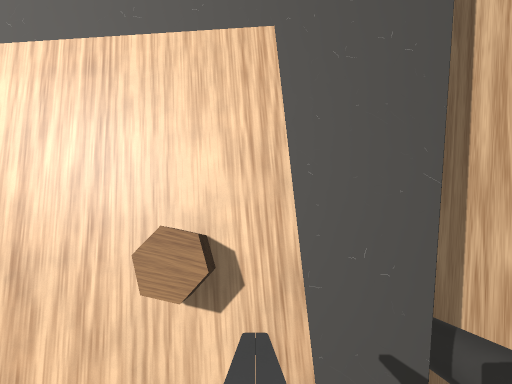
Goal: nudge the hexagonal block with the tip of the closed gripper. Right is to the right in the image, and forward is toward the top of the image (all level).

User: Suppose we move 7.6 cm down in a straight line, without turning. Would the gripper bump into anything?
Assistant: No.
